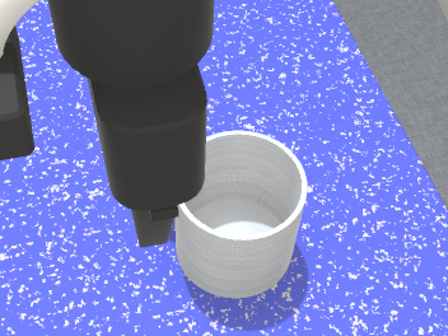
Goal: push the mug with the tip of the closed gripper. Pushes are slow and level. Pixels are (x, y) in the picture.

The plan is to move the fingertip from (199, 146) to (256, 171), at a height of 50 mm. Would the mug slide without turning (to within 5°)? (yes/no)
no
